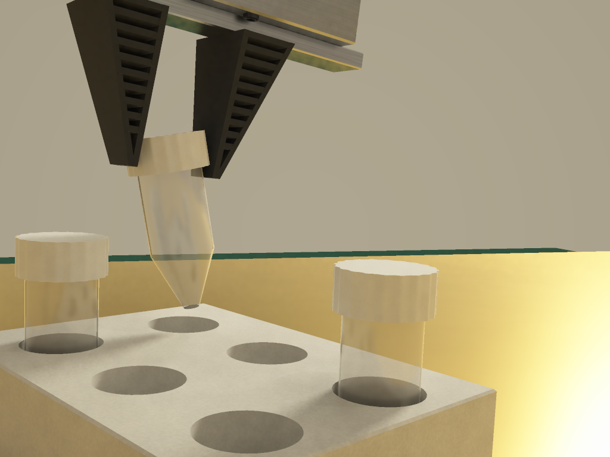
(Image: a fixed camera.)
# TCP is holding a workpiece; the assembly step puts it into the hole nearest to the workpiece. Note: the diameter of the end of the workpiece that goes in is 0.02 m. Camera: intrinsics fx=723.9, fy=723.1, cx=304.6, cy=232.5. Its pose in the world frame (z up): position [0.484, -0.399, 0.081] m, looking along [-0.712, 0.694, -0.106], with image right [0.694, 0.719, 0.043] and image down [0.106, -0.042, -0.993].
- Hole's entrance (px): [183, 324]
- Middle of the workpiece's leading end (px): [191, 306]
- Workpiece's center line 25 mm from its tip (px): [179, 230]
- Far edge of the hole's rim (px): [183, 316]
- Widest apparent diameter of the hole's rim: 72 px
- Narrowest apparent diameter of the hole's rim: 17 px
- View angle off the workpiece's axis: 76 deg
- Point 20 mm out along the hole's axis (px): [185, 263]
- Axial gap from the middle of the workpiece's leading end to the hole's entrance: 6.7 mm
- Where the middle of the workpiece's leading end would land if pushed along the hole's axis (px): [191, 327]
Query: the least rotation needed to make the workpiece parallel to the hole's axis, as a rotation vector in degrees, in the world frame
[-10, 4, 0]
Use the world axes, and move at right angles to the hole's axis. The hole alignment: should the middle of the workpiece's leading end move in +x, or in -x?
-x
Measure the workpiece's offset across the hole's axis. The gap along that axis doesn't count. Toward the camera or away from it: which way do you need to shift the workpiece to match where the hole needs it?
Away
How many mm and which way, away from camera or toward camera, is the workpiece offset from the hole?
4.4 mm toward the camera.
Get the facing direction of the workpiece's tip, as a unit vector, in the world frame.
[0.08, 0.17, -0.98]
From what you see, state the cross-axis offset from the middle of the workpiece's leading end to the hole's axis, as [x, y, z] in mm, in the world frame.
[-5.0, 0.5, 0.0]
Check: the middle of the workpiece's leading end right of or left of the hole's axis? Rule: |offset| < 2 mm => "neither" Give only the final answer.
Right
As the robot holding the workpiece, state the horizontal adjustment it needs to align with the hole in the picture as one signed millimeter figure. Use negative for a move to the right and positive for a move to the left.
+2.5 mm
